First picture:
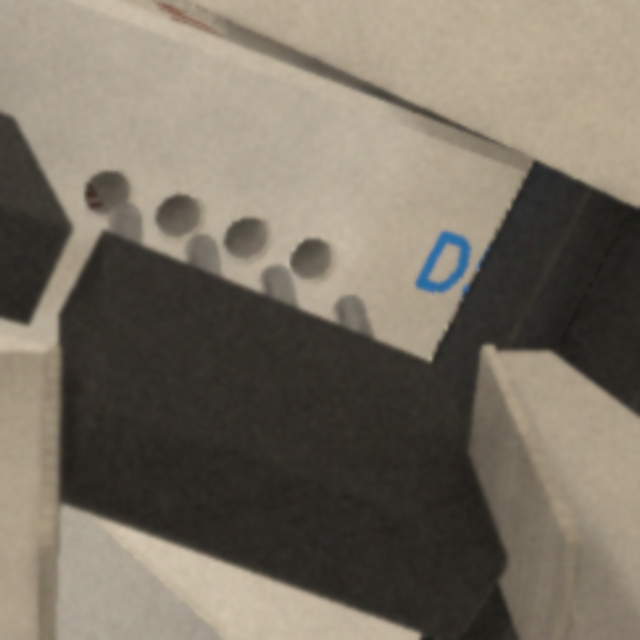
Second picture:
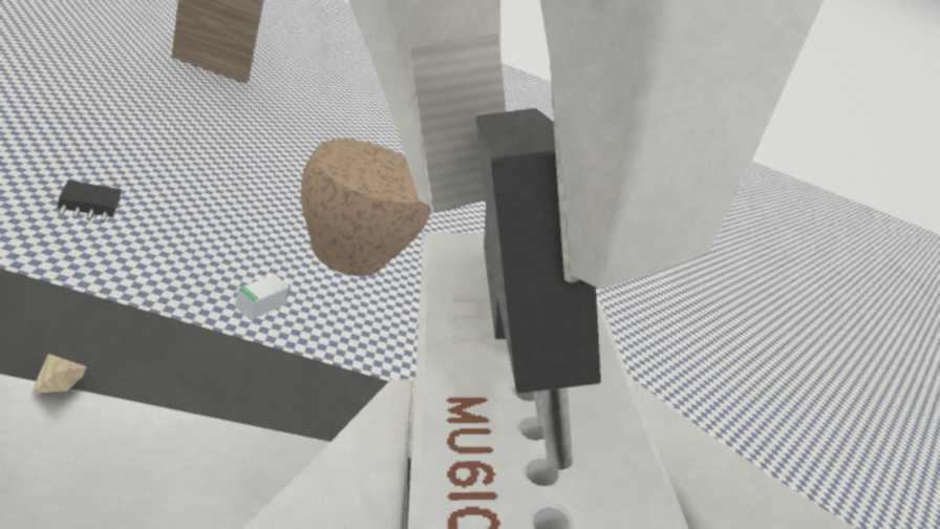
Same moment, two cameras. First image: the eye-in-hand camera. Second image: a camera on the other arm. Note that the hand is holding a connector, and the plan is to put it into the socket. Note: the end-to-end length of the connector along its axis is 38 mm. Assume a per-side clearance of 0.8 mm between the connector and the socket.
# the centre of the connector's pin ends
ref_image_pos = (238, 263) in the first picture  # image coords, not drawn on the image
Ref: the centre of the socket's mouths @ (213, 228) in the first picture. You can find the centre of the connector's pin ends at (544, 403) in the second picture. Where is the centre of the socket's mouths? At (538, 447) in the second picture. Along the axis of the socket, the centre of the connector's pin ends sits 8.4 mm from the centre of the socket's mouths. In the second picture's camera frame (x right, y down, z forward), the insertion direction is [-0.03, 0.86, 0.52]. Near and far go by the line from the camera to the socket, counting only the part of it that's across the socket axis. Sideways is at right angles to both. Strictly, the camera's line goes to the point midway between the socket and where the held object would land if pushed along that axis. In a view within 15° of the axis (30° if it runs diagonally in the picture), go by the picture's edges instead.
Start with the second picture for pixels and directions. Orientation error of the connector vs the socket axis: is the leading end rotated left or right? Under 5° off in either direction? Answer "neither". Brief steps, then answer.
Leading end at (544, 403)
30 mm back along its center line: (525, 194)
If it were straight, that would be at (570, 209)
The difference has a component of 48.4 px left
At about 8.61 px/mm, that's 48.4 / 8.61 = 5.6 mm
Its rear end leans asin(5.6 / 30) = 11° that way, so its leading end points right
So: right
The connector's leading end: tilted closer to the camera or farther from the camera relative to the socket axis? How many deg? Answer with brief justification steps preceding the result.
If it were straight, the connector would be seen about 46° from end-on
It's seen about 55° from end-on
Its rear end leans 55 - 46 = 9° farther from the camera, so its leading end points closer to the camera
So: closer, 9°
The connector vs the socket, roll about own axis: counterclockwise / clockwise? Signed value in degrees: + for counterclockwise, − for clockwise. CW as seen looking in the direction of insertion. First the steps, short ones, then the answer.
Across its leading end, its midline runs from (533, 404) to (556, 402)
Matched to the socket, that would run from (533, 404) to (556, 402)
So it's rolled about 0°
So: 0
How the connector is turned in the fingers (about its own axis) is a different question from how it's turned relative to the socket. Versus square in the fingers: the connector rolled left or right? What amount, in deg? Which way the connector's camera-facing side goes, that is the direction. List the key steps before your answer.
Across its leading end, its midline runs from (533, 404) to (556, 402)
Square in the fingers, that would run from (534, 407) to (554, 399)
So it's rolled about 24° left
So: left, 24°
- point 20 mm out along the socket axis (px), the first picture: (284, 324)
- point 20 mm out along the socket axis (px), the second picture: (552, 339)
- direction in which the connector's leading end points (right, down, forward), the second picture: [0.13, 0.93, 0.34]
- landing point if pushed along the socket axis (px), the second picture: (539, 445)
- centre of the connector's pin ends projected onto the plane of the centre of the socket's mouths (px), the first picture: (211, 226)
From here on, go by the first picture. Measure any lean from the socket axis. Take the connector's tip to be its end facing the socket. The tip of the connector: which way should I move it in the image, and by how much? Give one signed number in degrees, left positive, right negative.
13°
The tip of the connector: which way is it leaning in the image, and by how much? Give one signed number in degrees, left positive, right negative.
-13°
